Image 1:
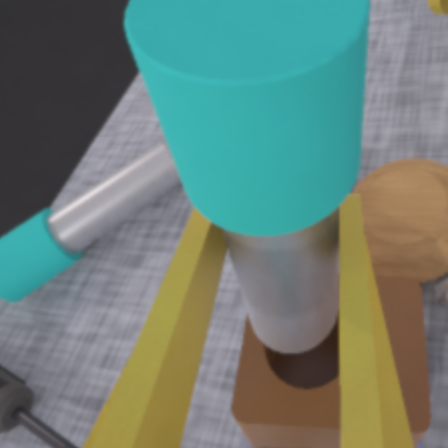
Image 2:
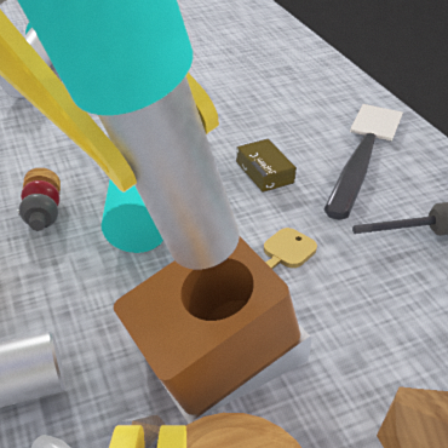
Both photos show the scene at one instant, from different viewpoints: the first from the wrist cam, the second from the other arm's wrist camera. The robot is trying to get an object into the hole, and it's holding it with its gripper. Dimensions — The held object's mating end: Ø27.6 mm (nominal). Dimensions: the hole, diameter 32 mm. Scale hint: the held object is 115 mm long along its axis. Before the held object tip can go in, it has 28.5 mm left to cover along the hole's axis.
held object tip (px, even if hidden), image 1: (294, 306)
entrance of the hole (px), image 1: (308, 337)
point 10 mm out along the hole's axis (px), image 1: (307, 326)
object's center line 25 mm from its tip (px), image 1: (289, 270)
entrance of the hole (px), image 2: (216, 288)
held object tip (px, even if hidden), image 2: (205, 241)
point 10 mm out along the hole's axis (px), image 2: (210, 274)
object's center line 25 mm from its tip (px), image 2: (186, 198)
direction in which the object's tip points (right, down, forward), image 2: [0.25, 0.54, 0.81]
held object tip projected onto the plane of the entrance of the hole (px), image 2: (222, 282)
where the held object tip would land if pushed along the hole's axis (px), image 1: (298, 338)
